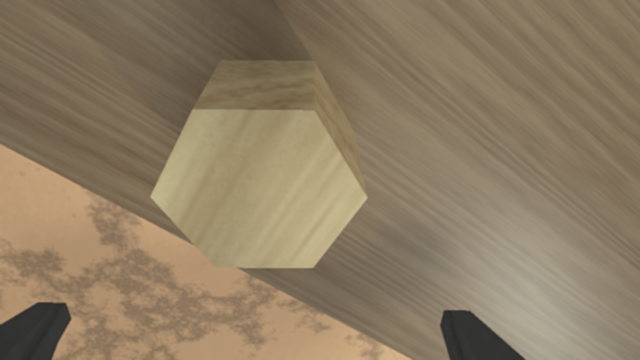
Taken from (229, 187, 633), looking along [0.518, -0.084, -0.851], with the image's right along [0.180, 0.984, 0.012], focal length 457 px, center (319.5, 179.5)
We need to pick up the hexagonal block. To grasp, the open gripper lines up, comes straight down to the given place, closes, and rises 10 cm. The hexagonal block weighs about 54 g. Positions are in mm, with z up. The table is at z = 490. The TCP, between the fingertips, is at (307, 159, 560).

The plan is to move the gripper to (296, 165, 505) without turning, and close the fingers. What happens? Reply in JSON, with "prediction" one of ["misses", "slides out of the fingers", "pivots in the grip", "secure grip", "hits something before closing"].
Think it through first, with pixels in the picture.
Open fingertips: (150, 152) and (416, 160)
Their height above the table: 15 mm
Way in: clear.
The fingers overlap it by 24 mm from their tips.
Width at the pads: 59 mm
Once gripped, the pads press on it head-on.
Weight: about 54 g
Center of mass: (265, 161), 0 mm horizontally from the middle of where it's gripped
The pads can hold that.
Answer: {"prediction": "secure grip"}

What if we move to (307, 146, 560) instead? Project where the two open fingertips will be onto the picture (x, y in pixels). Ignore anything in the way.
(15, 317) and (385, 324)

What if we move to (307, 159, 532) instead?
(115, 232) and (417, 239)
